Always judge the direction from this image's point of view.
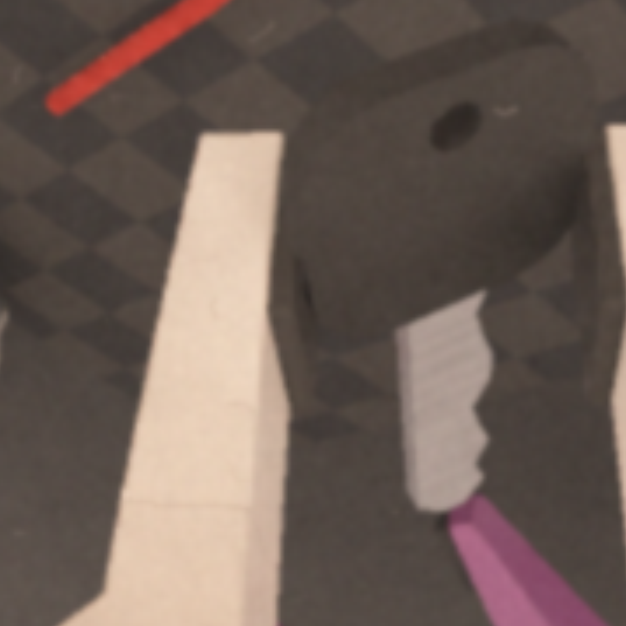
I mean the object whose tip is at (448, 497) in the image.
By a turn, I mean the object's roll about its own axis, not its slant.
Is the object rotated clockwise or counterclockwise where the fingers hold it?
counterclockwise
